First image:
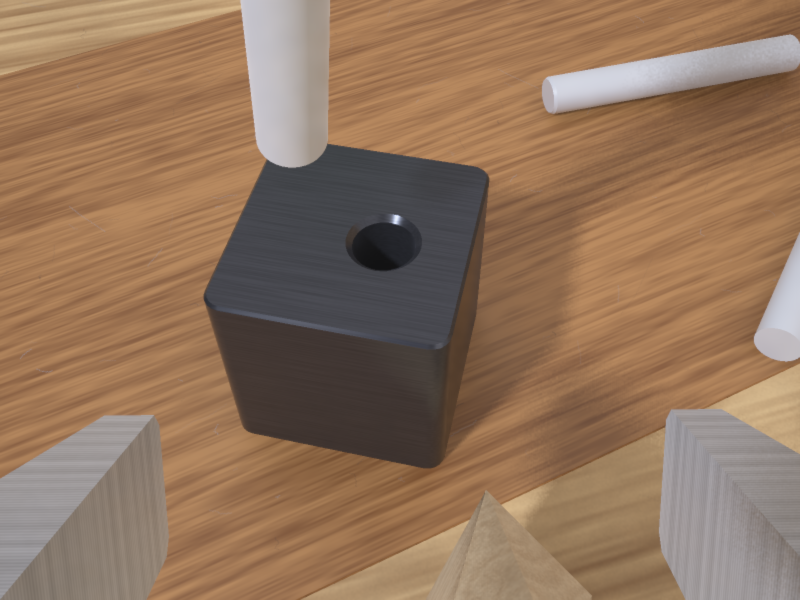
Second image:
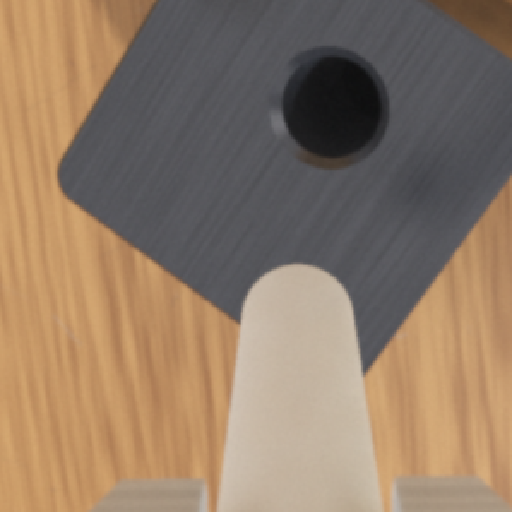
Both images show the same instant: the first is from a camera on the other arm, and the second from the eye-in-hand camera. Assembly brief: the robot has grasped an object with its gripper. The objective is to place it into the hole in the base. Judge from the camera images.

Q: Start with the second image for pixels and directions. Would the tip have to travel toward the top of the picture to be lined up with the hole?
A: yes

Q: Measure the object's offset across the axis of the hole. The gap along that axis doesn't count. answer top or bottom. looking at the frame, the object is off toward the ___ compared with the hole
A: bottom

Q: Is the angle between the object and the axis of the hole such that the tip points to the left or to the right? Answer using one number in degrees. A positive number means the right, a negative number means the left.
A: -14.5

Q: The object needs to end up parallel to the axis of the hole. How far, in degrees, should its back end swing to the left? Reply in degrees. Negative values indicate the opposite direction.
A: 14.5
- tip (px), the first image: (292, 140)
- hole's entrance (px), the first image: (383, 241)
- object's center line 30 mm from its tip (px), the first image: (286, 23)
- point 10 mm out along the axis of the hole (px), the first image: (382, 210)
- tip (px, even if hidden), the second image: (297, 316)
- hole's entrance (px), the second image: (328, 108)
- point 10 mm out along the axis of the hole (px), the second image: (311, 118)
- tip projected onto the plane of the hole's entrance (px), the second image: (369, 240)
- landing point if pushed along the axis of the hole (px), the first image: (312, 284)

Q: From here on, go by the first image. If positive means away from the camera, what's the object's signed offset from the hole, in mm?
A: -11 mm

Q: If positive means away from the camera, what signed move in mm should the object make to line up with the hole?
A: +11 mm
